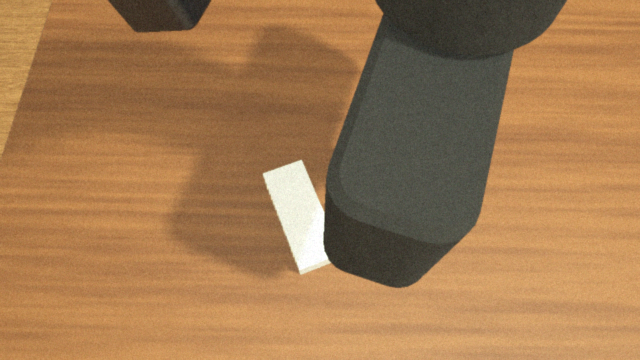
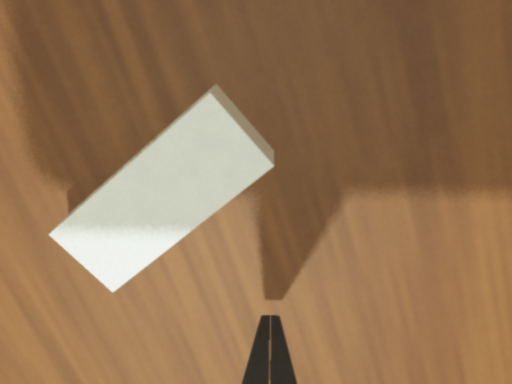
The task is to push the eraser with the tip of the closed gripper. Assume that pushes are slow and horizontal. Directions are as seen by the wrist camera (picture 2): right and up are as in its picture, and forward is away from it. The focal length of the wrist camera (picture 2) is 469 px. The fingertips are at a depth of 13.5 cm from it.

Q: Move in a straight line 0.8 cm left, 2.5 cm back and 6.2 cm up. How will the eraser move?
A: It slides, and turns counterclockwise by about 30° (seen from above).
